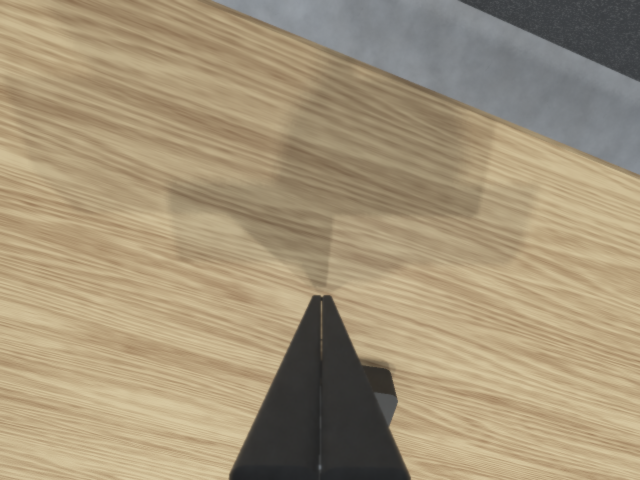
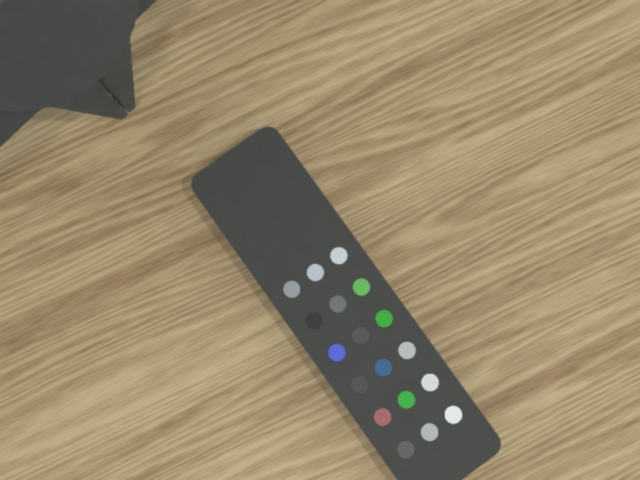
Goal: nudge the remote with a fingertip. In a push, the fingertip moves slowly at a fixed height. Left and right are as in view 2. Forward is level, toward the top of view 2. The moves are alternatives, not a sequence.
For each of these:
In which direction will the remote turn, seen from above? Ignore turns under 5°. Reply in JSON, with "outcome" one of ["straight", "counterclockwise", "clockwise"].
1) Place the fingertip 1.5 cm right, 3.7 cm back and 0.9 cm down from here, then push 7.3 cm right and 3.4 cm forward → {"outcome": "clockwise"}
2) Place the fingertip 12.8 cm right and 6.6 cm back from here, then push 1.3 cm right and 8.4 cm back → {"outcome": "clockwise"}
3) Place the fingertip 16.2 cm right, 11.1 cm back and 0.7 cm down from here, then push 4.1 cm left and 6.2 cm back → {"outcome": "clockwise"}
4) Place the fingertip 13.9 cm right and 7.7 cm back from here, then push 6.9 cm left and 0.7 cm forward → {"outcome": "counterclockwise"}
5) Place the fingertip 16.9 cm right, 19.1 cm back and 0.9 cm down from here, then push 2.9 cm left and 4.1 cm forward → {"outcome": "straight"}
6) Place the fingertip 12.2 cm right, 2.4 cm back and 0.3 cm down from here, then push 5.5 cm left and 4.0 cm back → {"outcome": "counterclockwise"}
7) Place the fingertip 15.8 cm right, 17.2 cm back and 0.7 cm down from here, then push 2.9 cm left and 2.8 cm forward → {"outcome": "straight"}
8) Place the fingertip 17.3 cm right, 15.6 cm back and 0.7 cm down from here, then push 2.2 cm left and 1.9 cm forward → {"outcome": "straight"}
